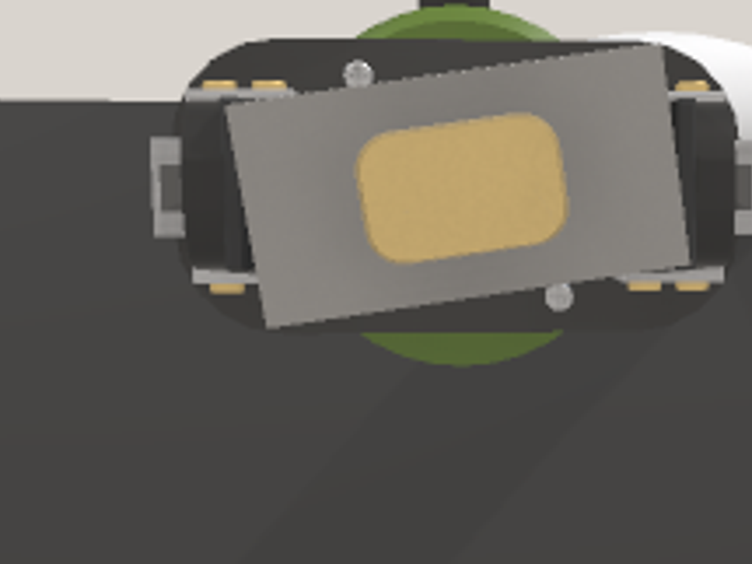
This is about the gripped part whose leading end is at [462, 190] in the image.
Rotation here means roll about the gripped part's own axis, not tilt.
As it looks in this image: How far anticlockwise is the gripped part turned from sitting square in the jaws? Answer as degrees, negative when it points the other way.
+8.2
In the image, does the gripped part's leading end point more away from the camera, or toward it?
Toward
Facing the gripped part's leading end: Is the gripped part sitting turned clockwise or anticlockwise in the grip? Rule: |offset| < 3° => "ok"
Anticlockwise
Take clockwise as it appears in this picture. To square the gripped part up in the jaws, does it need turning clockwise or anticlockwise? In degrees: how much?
Clockwise, 8.2°
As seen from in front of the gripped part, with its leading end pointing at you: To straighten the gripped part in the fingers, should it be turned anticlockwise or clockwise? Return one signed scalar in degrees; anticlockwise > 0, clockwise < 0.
-8.2
